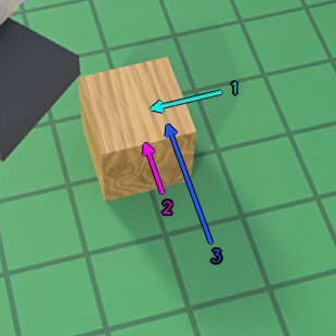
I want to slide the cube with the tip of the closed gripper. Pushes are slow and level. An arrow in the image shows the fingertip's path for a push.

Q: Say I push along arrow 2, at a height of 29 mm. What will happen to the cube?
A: It slides along with almost no turn.
